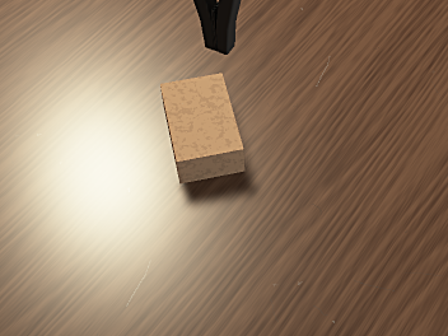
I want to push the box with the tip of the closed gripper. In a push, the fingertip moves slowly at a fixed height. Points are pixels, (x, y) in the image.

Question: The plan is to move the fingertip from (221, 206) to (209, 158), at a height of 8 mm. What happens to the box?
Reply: It slides along with almost no turn.
